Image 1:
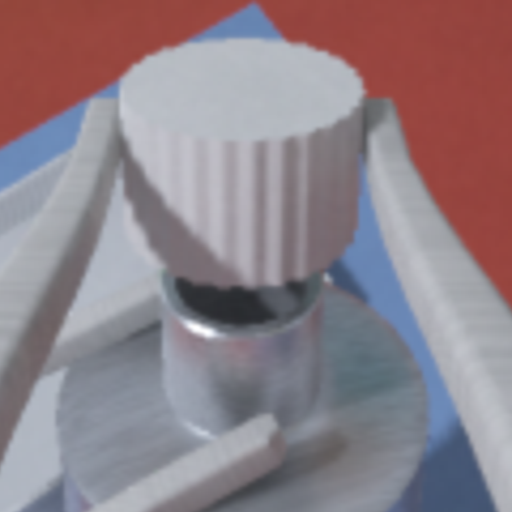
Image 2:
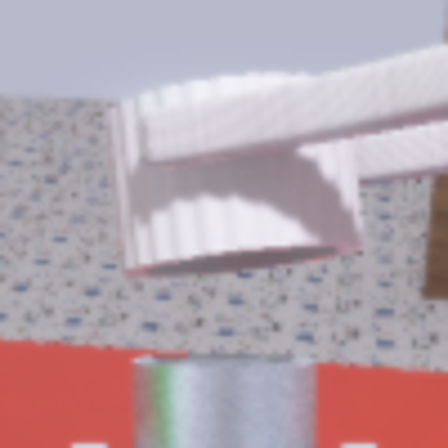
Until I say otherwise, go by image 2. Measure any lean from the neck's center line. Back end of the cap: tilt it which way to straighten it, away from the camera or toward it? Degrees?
Toward the camera, 3°
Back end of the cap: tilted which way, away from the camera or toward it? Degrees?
Away from the camera, 3°
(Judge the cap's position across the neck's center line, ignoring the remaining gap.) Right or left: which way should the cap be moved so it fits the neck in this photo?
left
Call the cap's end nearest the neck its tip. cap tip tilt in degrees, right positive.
6
